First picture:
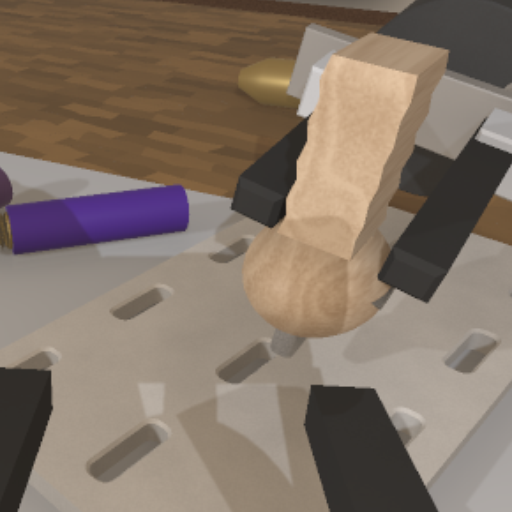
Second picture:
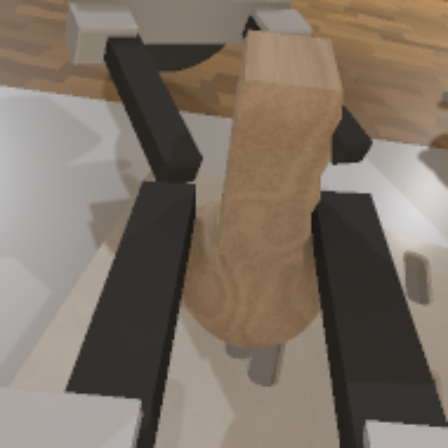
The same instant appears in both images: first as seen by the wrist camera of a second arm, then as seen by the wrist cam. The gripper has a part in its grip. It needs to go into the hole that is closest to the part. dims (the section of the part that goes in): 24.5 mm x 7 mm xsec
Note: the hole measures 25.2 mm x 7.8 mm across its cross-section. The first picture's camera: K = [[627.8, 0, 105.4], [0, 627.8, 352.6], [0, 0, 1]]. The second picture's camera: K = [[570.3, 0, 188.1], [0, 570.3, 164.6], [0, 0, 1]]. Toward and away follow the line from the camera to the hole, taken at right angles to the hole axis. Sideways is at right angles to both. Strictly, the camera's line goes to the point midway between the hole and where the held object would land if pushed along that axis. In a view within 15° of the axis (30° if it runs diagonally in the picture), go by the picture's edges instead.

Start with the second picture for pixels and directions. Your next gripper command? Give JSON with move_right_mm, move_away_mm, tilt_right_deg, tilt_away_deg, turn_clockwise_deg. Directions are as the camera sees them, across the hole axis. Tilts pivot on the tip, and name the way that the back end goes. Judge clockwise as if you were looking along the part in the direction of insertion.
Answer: {"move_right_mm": 9.6, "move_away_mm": 6.5, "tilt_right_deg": 5, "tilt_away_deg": 2, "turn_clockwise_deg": 10}
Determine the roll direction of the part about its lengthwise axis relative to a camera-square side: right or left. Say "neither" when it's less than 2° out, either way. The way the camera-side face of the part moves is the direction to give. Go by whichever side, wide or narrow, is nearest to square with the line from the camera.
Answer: Right
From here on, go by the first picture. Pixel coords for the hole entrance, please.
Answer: (250,359)
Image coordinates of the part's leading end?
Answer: (295,334)
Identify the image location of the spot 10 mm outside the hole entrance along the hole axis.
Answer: (254,333)
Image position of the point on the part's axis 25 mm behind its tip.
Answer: (319,263)
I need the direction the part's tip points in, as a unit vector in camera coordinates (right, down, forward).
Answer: [-0.07, 0.75, 0.66]
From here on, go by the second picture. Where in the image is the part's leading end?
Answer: (239,323)
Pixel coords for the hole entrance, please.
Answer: (267,347)
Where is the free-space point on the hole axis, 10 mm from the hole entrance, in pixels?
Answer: (276,325)
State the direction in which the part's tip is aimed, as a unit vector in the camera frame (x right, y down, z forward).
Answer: [-0.08, 0.82, 0.56]
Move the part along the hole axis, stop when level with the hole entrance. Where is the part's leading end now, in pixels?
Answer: (230,350)
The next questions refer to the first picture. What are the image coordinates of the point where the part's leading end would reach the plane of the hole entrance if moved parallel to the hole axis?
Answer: (288,366)
